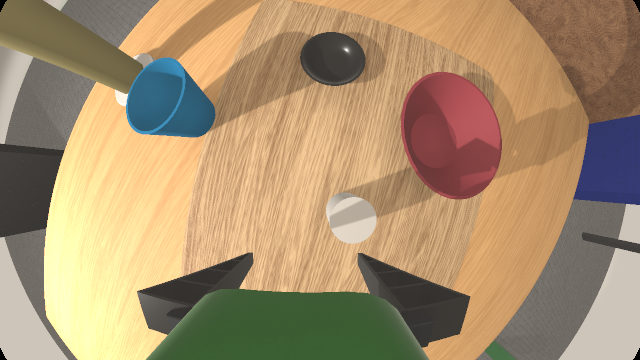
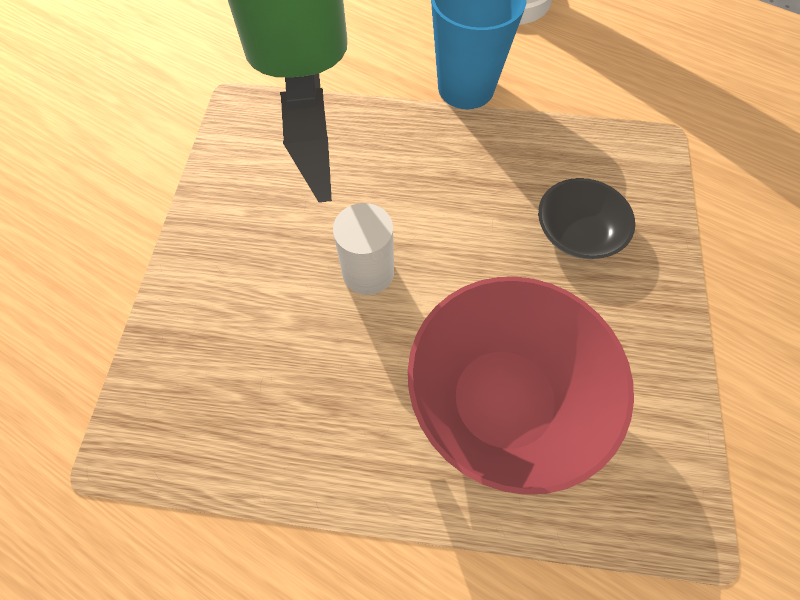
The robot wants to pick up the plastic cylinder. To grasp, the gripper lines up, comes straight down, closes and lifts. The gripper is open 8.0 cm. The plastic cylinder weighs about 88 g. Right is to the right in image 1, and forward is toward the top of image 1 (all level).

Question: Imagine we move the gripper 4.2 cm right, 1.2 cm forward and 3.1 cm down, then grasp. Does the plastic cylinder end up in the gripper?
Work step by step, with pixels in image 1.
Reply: Open fingertips: [308, 233] and [395, 231]
Their height above the table: 7.3 cm
Way in: clear.
Between the pads: nothing. They close 0.6 cm short of it.
Answer: No.
